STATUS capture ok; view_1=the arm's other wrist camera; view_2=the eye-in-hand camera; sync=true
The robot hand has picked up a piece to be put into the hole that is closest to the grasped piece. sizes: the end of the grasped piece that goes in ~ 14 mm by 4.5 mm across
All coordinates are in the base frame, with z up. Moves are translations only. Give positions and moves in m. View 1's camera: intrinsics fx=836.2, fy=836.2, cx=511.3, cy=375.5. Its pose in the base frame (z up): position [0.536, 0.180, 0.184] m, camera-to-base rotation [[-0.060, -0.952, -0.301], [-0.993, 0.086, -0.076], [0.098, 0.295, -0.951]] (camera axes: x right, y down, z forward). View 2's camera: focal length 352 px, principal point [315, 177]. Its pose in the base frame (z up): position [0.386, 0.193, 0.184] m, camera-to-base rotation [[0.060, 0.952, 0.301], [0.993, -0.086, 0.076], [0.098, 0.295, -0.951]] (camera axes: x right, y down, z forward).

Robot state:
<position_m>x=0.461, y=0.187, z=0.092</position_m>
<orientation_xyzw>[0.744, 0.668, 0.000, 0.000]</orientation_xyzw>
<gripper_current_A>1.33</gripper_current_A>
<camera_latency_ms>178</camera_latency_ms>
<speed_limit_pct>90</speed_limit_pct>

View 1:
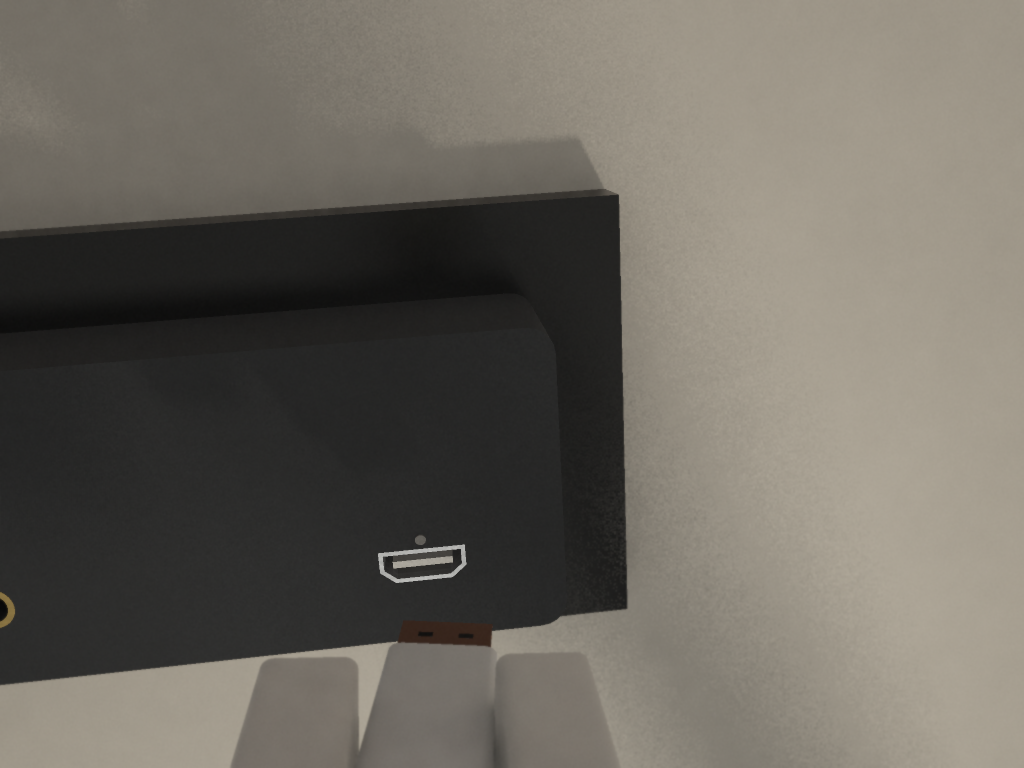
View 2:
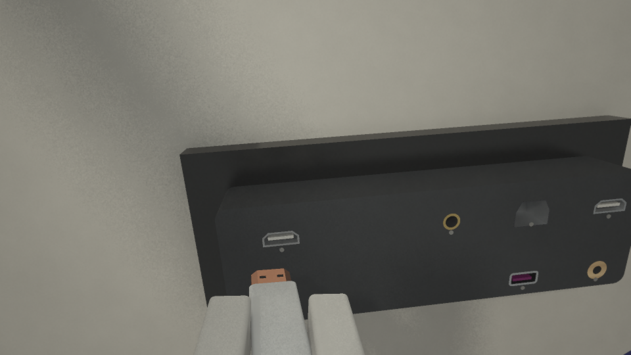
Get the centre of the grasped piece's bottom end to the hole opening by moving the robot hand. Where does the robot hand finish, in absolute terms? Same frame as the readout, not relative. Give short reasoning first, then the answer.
Now at x=0.461, y=0.187, z=0.092
Move by x=-0.001, y=0.004, z=-0.025
x: 0.461 - 0.001 = 0.460
y: 0.187 + 0.004 = 0.191
z: 0.092 - 0.025 = 0.067
So: x=0.460, y=0.191, z=0.067
